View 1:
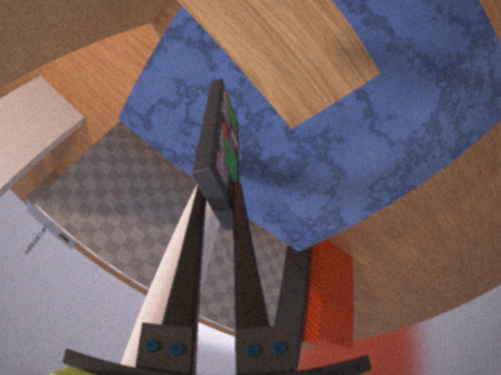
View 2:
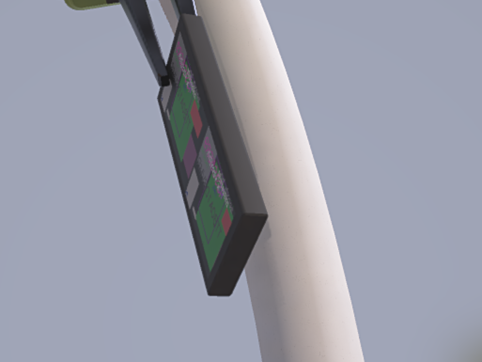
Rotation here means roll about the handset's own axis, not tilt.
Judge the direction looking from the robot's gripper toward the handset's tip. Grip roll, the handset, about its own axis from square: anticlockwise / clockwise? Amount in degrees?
Anticlockwise, 19°

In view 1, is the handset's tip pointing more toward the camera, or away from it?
Away

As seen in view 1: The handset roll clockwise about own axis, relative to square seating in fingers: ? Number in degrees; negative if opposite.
-19
